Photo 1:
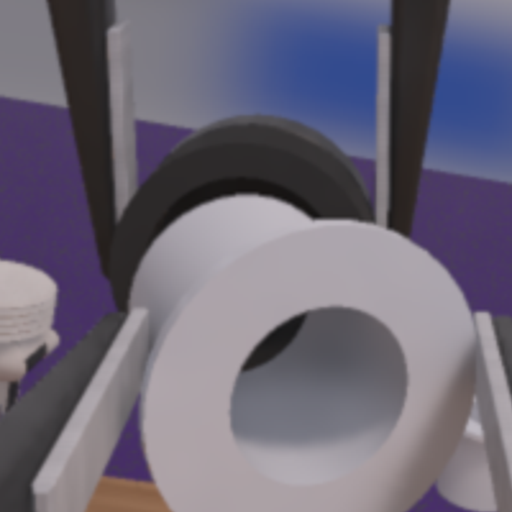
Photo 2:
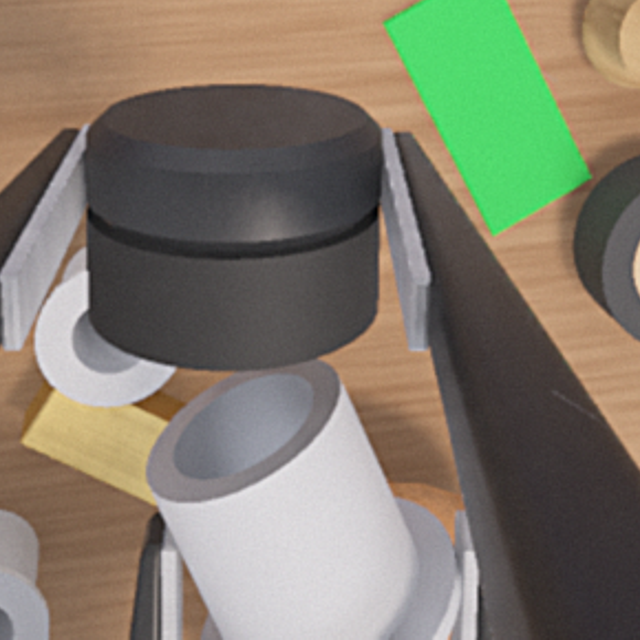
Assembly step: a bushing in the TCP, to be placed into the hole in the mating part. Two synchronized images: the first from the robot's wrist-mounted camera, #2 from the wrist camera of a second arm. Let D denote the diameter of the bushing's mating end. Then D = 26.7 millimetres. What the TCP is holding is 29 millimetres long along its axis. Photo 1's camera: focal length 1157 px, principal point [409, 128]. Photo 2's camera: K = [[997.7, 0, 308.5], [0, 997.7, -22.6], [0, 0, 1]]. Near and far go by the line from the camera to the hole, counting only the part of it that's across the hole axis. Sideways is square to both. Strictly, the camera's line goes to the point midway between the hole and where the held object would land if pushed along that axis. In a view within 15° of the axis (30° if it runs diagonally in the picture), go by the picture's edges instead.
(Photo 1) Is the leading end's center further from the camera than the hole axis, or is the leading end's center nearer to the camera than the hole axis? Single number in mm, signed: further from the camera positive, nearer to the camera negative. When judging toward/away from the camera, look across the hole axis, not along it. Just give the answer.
-1.8
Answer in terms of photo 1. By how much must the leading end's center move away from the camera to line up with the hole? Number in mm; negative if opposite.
1.8
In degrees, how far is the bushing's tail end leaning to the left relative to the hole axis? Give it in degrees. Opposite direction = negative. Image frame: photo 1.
-23
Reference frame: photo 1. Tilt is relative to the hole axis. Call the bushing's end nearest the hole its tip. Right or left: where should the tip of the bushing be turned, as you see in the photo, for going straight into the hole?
right
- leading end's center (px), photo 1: [237, 300]
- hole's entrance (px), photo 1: [242, 272]
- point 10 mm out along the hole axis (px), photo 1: [233, 296]
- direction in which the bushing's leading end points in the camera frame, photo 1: [-0.42, -0.20, 0.88]
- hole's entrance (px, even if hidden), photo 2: [234, 299]
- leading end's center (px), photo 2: [243, 423]
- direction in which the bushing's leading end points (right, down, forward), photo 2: [-0.39, -0.91, -0.14]
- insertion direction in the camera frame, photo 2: [0.01, -0.99, -0.11]
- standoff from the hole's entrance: 15.7 mm
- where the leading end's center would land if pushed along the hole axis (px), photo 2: [244, 304]
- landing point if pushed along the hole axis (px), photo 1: [251, 262]
